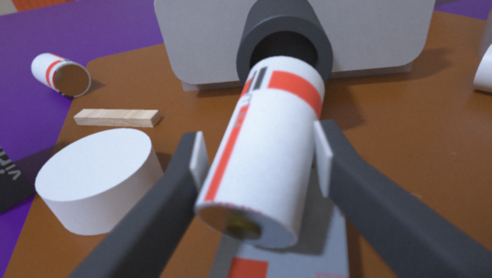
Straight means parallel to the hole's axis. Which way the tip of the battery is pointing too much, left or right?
It points too much to the right.

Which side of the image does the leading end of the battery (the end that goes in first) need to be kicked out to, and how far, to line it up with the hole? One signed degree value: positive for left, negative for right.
14.8°

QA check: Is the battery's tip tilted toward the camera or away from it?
The tip is tilted 15.8° toward the camera.

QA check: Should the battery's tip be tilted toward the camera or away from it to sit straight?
The tip should be tilted 15.8° away from the camera.

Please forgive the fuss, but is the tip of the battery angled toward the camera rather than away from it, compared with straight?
Yes

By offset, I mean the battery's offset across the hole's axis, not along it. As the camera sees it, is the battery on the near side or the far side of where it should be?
the near side
